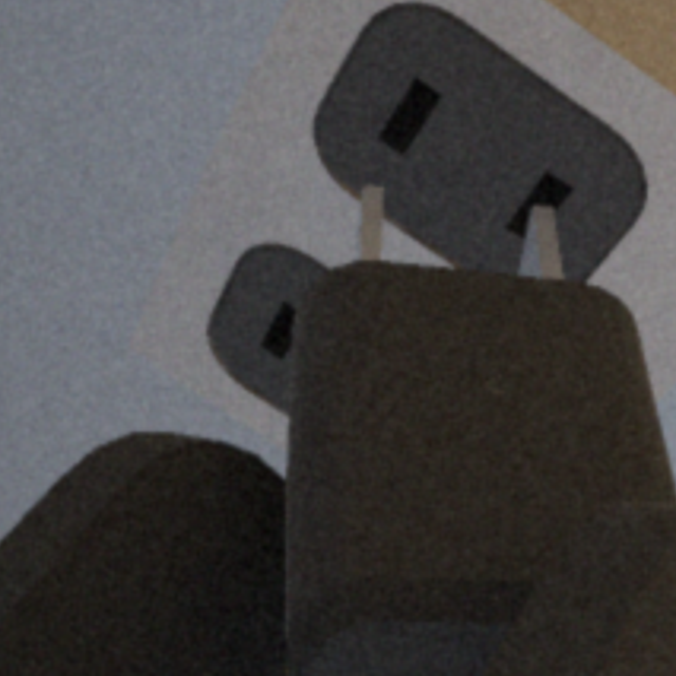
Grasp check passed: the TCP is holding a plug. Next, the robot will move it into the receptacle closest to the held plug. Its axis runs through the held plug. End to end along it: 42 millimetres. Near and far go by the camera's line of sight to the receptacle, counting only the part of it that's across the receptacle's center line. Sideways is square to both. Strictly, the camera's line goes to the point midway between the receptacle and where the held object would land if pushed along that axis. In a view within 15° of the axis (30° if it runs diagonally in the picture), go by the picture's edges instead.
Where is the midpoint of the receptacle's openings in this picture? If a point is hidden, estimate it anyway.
[473, 163]
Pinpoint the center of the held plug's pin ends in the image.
[451, 230]
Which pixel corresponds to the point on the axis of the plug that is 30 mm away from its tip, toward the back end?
[476, 539]
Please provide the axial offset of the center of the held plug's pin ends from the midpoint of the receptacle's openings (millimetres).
10 mm
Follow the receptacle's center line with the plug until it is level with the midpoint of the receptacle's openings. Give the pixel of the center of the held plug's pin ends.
[493, 155]
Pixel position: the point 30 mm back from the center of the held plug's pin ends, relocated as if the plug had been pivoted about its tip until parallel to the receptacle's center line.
[294, 549]
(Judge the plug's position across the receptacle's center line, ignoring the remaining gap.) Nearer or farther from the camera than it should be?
nearer
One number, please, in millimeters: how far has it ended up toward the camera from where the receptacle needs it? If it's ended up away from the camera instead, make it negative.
+2 mm
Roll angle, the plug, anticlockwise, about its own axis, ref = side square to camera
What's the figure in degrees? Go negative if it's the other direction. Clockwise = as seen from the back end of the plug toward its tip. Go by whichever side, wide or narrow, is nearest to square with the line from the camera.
-11
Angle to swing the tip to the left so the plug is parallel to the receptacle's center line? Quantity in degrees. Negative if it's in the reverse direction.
-18
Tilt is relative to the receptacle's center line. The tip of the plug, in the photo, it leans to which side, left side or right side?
left
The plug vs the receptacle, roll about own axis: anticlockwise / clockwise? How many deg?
Anticlockwise, 19 deg
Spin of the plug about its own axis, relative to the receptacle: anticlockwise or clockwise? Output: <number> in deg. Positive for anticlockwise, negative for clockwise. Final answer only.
19
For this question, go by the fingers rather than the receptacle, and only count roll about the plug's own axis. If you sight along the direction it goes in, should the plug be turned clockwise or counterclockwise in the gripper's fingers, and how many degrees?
Counterclockwise, 27 degrees
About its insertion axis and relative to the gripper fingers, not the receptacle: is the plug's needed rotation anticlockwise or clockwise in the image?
anticlockwise
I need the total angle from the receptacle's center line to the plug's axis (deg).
22 deg
